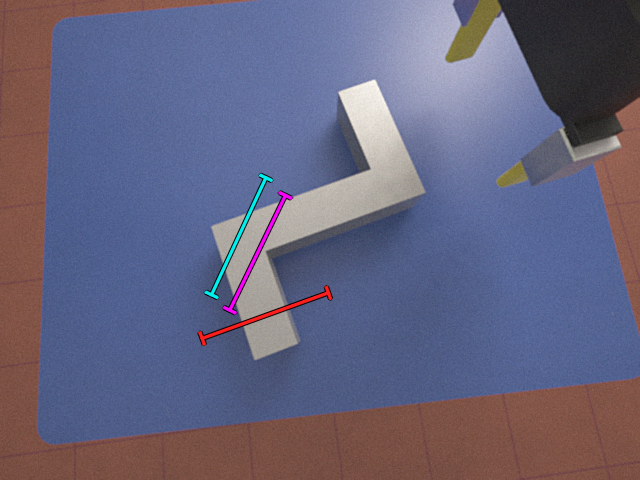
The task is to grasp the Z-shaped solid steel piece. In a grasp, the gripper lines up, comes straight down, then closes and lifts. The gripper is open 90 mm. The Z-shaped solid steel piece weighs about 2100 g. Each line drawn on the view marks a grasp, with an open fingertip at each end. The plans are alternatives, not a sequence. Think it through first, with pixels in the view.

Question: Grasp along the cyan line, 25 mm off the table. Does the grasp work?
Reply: Open fingertips: [211, 294] and [265, 177]
Way in: clear.
The fingers overlap it by 10 mm from their tips.
They meet a corner or a slope.
That's too steep for friction to hold.
Answer: No

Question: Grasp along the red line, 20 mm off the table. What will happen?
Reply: Open fingertips: [202, 338] and [328, 292]
Way in: clear.
The fingers overlap it by 14 mm from their tips.
Width at the pads: 28 mm
Once gripped, the pads press on it head-on.
Weight: about 2100 g
Center of mass: [319, 215], 78 mm horizontally from the middle of where it's gripped
That's more twist than the pads can resist.
Answer: It swings in the fingers, since they grip too far from its center of mass.
